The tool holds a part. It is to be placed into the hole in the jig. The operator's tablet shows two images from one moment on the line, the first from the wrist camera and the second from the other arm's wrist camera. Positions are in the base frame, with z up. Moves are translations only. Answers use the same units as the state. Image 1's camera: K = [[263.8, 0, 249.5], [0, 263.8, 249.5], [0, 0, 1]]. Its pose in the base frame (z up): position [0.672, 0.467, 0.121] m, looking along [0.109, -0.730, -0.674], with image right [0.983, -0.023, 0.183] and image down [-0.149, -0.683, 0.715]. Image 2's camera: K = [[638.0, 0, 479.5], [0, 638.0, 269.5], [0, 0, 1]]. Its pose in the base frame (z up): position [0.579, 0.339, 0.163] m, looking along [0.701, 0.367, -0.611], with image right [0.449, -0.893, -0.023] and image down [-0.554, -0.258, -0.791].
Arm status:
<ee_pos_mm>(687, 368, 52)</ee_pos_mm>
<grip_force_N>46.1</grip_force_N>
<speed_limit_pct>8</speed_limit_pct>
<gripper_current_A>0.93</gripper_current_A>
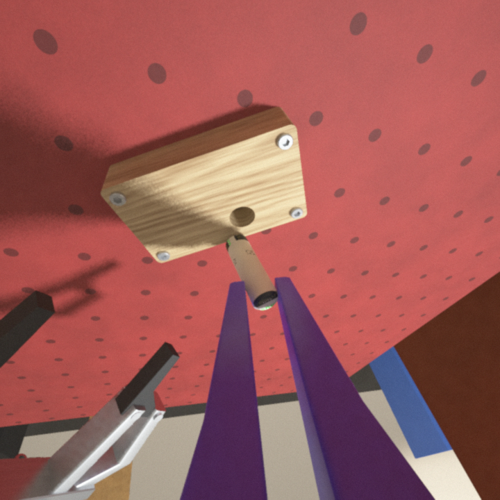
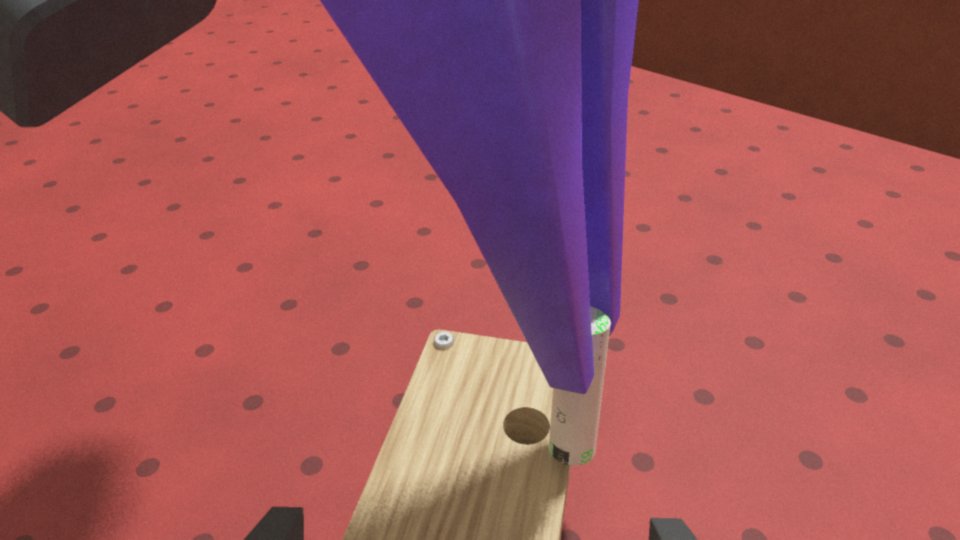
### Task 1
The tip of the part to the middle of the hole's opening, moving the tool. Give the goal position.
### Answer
(692, 383, 50)

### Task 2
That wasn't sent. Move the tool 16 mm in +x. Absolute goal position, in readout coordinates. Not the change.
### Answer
(703, 368, 52)

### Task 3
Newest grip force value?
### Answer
46.1 N
